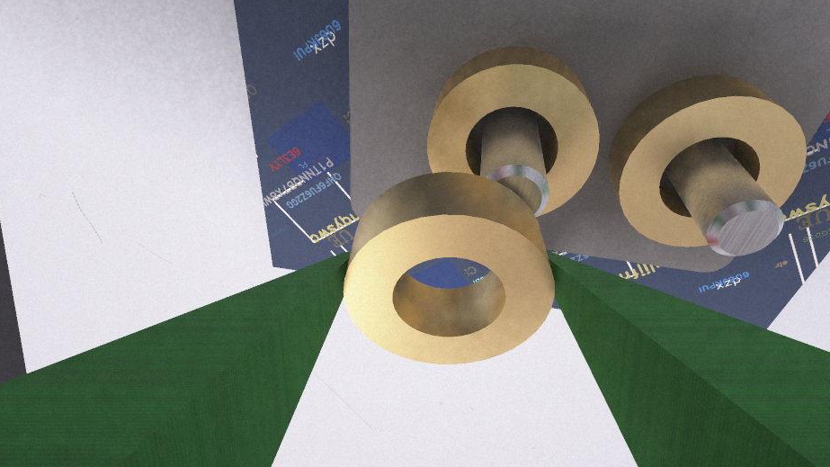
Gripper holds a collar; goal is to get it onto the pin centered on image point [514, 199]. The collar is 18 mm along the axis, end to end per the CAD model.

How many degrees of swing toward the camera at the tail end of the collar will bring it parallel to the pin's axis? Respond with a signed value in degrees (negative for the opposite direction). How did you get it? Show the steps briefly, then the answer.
Leading end at (448, 252)
10 mm back along its center line: (448, 277)
If it were straight, that would be at (444, 276)
The difference has a component of 0.7 px away from the camera
At about 2.89 px/mm, that's 0.7 / 2.89 = 0.2 mm
Its tail end leans asin(0.2 / 10) = 1° that way, so its leading end points toward the camera
Final answer: 1

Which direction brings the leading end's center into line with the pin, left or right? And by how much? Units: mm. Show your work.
Leading end at (448, 252), pin at (514, 199)
Gap along the axis ≈ 2.6 mm
Pushed straight on, it lands at (448, 246)
Its miss has a component of 62.7 px left
Scale that way ≈ 3.74 px/mm
Offset = 62.7 / 3.74 = 16.8 mm
Final answer: right, 16.8 mm

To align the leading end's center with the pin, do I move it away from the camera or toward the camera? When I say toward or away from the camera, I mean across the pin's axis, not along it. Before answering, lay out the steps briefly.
Leading end at (448, 252), pin at (514, 199)
Gap along the axis ≈ 2.6 mm
Pushed straight on, it lands at (448, 246)
Its miss has a component of 50.0 px away from the camera
Scale that way ≈ 3.05 px/mm
Offset = 50.0 / 3.05 = 16.4 mm
Final answer: toward

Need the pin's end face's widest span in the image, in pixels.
55 px

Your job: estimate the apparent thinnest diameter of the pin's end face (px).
46 px

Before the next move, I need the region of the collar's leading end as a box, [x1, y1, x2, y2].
[355, 171, 541, 315]

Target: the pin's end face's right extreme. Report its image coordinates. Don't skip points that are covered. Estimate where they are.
(541, 200)

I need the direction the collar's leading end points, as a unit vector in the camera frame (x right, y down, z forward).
[0.00, -0.62, 0.78]

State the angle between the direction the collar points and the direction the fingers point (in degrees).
24°
